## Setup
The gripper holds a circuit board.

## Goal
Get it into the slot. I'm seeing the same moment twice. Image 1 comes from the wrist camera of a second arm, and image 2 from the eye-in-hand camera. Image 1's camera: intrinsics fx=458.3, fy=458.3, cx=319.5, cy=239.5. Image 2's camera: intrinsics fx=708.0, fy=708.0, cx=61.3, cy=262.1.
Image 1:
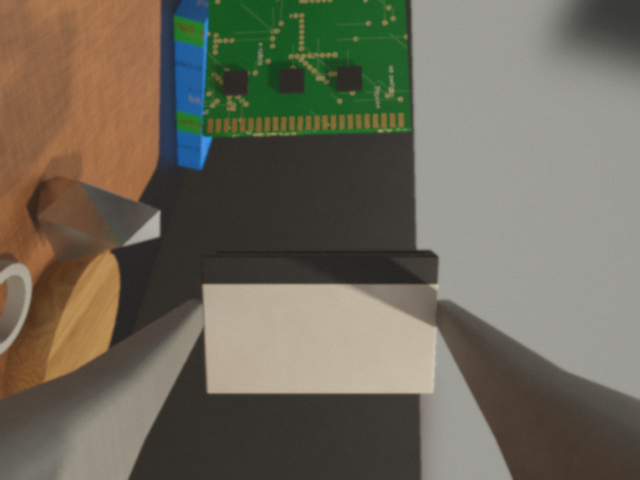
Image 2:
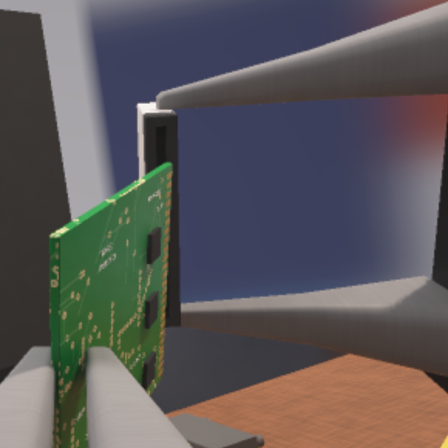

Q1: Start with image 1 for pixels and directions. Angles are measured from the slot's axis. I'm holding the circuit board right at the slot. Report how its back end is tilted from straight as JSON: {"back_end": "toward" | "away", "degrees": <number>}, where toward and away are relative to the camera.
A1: {"back_end": "away", "degrees": 21}
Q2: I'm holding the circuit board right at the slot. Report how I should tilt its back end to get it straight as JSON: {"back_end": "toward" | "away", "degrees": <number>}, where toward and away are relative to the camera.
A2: {"back_end": "toward", "degrees": 21}
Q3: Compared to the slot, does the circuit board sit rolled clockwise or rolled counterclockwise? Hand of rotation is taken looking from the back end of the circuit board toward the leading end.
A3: clockwise
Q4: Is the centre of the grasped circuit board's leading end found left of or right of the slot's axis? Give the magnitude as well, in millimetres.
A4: left, 3.5 mm
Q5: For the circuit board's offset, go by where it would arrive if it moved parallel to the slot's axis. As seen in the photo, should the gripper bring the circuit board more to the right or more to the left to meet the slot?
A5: It should bring it more to the right.
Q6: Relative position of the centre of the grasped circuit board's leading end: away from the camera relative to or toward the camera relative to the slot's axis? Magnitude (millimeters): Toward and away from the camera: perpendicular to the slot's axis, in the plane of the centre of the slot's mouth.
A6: away, 2.5 mm
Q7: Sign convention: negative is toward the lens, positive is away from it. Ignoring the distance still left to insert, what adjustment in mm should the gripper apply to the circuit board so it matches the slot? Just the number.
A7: -2.5
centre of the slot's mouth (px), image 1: (320, 252)
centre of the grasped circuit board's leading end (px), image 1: (305, 133)
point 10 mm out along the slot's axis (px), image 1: (320, 211)
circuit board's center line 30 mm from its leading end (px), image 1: (305, 22)
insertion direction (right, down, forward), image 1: [0.00, 0.99, 0.17]
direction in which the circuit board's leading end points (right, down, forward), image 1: [0.00, 0.98, -0.20]
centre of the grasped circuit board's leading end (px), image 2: (163, 274)
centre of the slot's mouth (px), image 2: (163, 226)
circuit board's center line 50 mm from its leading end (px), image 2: (76, 371)
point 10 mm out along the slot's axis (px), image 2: (166, 236)
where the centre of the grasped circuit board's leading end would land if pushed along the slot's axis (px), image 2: (154, 240)
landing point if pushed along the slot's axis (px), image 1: (305, 250)
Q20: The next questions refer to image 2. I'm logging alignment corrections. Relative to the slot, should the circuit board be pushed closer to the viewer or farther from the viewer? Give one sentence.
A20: It should be pushed closer to the viewer.
